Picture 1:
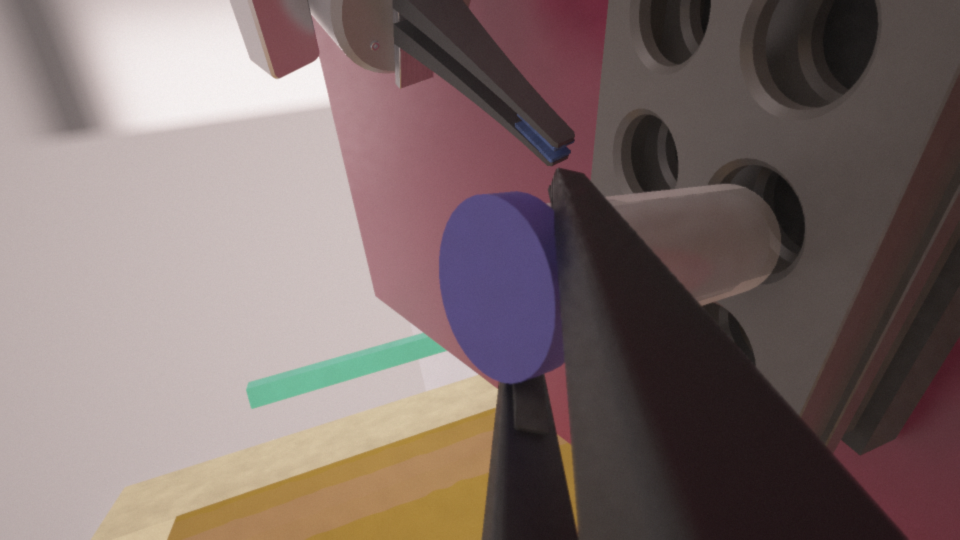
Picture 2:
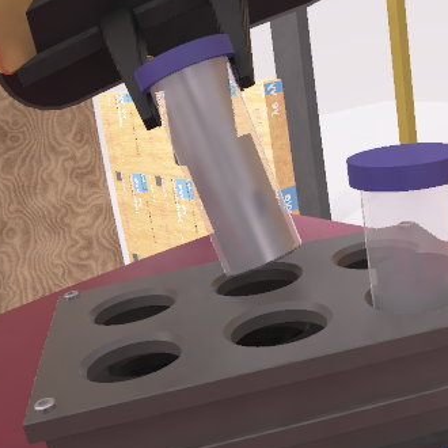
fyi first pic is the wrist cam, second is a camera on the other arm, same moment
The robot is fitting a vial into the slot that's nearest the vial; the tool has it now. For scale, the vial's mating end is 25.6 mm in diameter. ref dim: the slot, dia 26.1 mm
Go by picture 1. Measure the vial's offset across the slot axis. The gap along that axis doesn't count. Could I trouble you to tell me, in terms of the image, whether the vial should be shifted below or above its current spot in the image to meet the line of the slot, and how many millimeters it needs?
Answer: Above, 2.3 mm
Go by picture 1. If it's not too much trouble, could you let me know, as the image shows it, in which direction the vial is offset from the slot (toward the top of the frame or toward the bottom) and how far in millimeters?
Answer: Toward the bottom of the frame, 2.3 mm
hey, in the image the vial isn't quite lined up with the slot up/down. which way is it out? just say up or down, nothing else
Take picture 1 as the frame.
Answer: down
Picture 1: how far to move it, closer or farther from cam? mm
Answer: closer, 2.6 mm
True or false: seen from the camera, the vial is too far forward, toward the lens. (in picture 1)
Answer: False
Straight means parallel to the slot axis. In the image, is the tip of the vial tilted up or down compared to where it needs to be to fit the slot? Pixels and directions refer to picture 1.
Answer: down
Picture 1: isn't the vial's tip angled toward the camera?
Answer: no
